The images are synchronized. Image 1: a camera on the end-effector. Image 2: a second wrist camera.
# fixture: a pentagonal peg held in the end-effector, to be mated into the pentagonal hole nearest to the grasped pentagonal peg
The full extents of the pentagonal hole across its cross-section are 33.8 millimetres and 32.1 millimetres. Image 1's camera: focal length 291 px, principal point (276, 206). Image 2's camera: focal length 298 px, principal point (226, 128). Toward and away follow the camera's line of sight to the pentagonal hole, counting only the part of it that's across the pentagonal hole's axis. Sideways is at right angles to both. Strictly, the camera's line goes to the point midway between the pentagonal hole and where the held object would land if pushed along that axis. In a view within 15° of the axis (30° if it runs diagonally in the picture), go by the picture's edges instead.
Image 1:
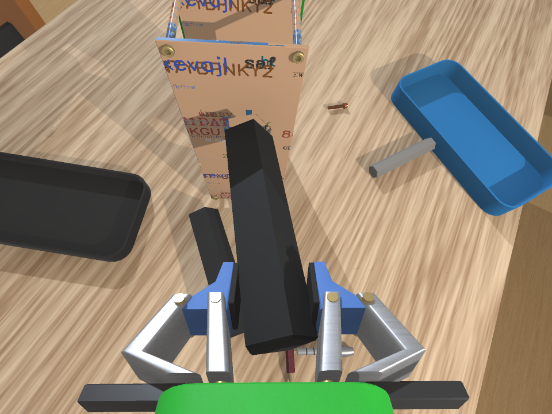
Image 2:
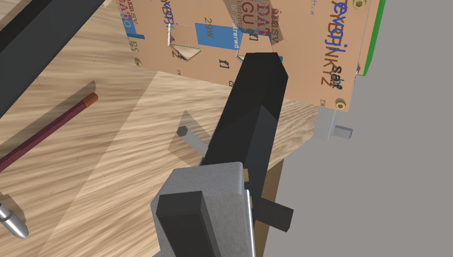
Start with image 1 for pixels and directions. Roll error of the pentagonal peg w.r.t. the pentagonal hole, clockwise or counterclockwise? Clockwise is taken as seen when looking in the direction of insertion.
counterclockwise
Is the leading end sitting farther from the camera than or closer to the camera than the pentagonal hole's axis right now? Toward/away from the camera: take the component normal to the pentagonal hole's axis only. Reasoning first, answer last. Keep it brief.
Image 1: leading end at (247, 137), pentagonal hole at (247, 129)
Image 2: leading end at (264, 69), pentagonal hole at (255, 53)
Let g be the gap along the axis, d the offset away from image 1's camera, and s the offset to the right in image 1
s ≈ -0.3 mm
In image 1 it looks 5.9 mm out along the axis: 0.8 g + 0.6 d = 5.9
In image 2 it looks 12.0 mm across the axis (right is positive): -0.77 d + 0.63 s = 12.0
Solving: g = 19.2 mm, d = -15.8 mm
Answer: closer
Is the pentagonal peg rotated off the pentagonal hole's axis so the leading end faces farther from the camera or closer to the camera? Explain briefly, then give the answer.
If it were straight, the pentagonal peg would be seen about 55° from end-on
It's seen about 42° from end-on
Its rear end leans 55 - 42 = 13° closer to the camera, so its leading end points farther from the camera
Answer: farther
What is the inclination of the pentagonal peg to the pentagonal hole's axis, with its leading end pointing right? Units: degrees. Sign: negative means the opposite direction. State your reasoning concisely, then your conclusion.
Leading end at (247, 137)
50 mm back along its center line: (256, 195)
If it were straight, that would be at (244, 204)
The difference has a component of 10.8 px right
At about 1.63 px/mm, that's 10.8 / 1.63 = 6.6 mm
Its rear end leans asin(6.6 / 50) = 8° that way, so its leading end points left
Answer: -8
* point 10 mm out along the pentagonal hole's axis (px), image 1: (247, 140)
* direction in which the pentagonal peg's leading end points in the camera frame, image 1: [-0.16, -0.82, 0.55]
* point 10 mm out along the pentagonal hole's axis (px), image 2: (249, 59)
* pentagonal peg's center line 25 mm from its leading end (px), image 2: (256, 92)
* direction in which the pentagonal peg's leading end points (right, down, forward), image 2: [0.27, -0.73, 0.62]
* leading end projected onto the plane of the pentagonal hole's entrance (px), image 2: (274, 57)
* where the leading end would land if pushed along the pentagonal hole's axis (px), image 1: (248, 115)
